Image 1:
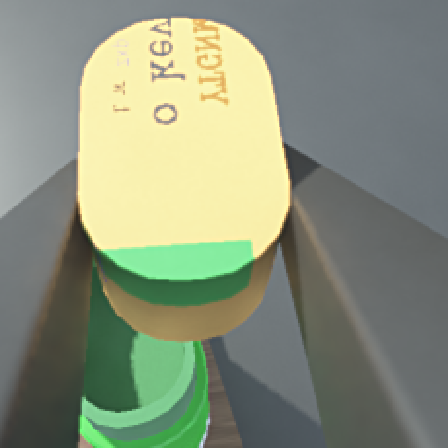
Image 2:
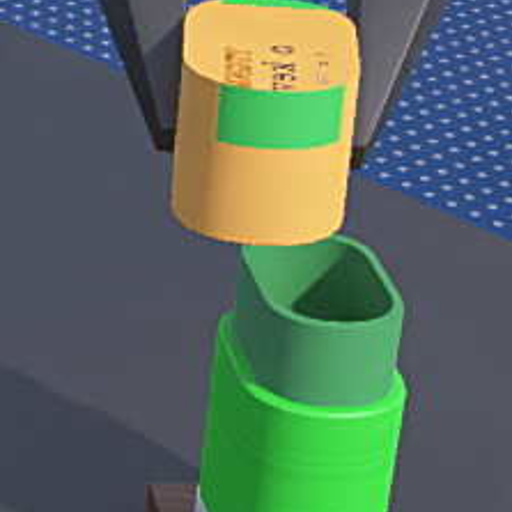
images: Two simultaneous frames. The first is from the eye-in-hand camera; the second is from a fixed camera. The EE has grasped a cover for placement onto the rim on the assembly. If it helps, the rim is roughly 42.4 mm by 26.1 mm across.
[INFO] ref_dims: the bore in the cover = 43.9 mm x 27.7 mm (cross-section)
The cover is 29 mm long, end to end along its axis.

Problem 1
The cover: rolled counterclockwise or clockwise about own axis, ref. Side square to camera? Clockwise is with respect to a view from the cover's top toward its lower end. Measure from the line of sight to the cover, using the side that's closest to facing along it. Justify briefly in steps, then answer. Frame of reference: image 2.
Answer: Across its lower end, its midline runs from (172, 186) to (340, 197)
Square to the camera, that would run from (172, 184) to (340, 199)
So it's rolled about 3° counterclockwise
Answer: Counterclockwise
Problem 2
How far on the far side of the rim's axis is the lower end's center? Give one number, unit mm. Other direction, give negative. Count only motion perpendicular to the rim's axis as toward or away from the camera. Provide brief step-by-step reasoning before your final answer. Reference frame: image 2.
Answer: Image 2: lower end at (256, 192), rim at (321, 277)
Image 1: lower end at (182, 215), rim at (117, 314)
Let g be the gap along the axis, d the offset away from image 2's camera, and s the offset to the right in image 2
s ≈ -13.9 mm
In image 2 it looks 13.8 mm out along the axis: 0.91 g + 0.42 d + 0.01 s = 13.8
In image 1 it looks 12.0 mm out along the axis: 0.33 g - 0.87 d + 0.37 s = 12.0
Solving: g = 20.8 mm, d = -11.8 mm
Answer: -11.8
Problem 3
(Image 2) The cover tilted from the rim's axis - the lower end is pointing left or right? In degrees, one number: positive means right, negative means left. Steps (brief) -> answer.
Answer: Lower end at (256, 192)
20 mm back along its center line: (266, 89)
If it were straight, that would be at (269, 89)
The difference has a component of 2.8 px left
At about 5.65 px/mm, that's 2.8 / 5.65 = 0.5 mm
Its top leans asin(0.5 / 20) = 1° that way, so its lower end points right
Answer: 1
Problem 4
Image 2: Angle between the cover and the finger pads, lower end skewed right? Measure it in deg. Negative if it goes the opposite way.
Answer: 1
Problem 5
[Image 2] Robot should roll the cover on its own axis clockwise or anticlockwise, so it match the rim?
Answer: anticlockwise
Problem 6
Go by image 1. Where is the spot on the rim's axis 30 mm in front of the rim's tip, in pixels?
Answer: (96, 257)
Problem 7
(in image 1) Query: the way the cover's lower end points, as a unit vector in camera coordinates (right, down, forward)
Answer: [-0.01, 0.57, 0.82]
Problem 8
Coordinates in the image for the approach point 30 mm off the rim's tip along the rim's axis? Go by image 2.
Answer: (341, 130)
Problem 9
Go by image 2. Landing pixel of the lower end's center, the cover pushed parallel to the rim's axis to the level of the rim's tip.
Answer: (243, 294)
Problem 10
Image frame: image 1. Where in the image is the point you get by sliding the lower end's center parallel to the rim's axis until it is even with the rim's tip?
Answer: (185, 258)
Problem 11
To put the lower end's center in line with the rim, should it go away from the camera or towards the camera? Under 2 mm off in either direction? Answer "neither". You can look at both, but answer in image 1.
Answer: Towards
